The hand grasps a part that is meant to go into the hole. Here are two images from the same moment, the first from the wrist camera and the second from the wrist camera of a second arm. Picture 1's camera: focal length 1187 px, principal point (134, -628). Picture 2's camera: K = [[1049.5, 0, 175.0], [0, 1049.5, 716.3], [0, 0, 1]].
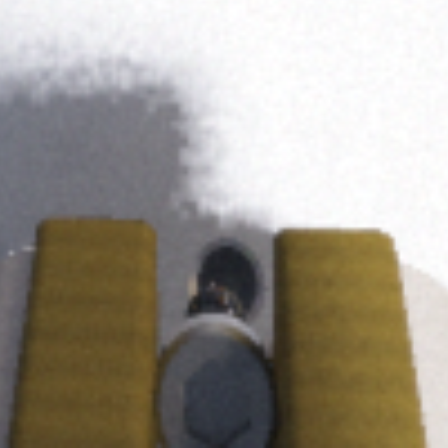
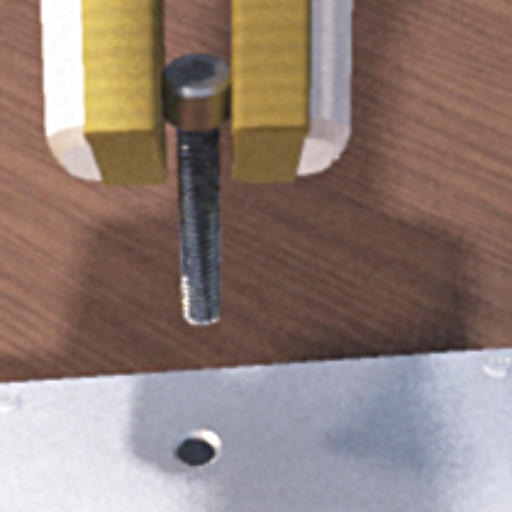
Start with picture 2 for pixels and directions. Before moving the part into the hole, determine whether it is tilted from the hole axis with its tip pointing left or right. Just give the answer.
right

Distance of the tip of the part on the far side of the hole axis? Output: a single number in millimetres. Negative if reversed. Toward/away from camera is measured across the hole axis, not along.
-0.3

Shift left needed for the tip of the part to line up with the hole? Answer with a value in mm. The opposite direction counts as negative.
0.4
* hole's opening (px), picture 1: (227, 284)
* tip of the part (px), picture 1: (215, 322)
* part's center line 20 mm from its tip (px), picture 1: (215, 361)
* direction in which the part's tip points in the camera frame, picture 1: [0.06, 0.52, 0.85]
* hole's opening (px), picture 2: (196, 448)
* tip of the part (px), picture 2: (201, 313)
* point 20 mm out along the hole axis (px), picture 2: (198, 358)
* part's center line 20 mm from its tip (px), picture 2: (199, 192)
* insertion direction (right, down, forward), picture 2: [0.00, 0.51, 0.86]
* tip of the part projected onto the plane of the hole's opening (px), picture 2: (198, 449)
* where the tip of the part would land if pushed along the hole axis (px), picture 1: (223, 281)

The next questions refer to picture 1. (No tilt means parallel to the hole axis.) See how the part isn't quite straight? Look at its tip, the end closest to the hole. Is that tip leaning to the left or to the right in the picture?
Left
